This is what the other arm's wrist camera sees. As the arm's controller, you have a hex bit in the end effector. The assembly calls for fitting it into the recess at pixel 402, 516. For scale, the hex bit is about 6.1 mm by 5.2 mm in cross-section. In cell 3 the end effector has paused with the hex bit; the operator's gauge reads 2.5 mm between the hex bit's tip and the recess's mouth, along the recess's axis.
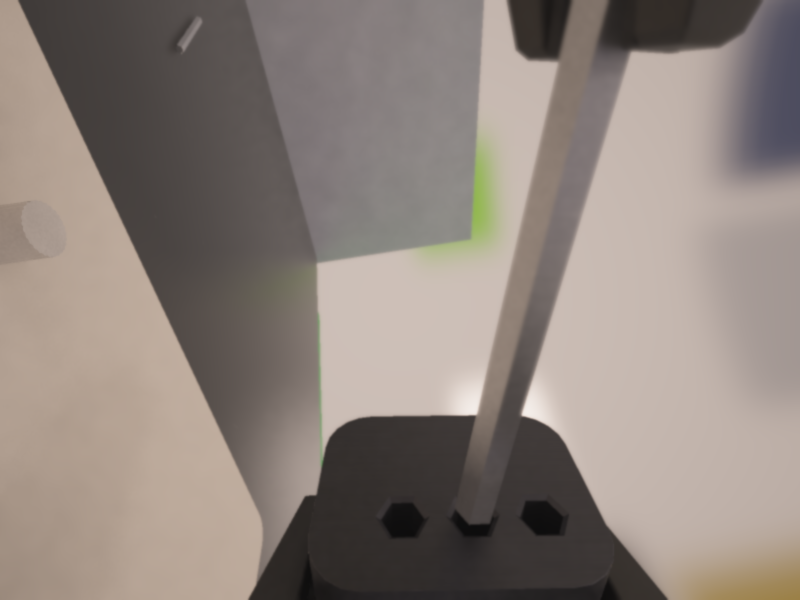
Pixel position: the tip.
(474, 508)
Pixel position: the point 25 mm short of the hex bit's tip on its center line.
(509, 374)
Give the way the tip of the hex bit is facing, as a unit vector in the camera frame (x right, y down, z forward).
[-0.09, 0.88, 0.46]
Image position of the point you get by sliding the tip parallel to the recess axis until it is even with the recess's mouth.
(472, 520)
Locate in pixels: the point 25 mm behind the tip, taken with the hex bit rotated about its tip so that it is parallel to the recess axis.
(489, 369)
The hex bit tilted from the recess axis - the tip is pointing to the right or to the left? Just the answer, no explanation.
Left
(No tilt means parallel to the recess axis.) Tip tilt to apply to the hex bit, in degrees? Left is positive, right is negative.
-6°
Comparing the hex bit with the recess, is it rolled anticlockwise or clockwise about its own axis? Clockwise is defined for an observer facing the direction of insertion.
Anticlockwise
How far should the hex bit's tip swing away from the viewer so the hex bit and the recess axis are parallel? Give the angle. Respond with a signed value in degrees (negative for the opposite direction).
-1
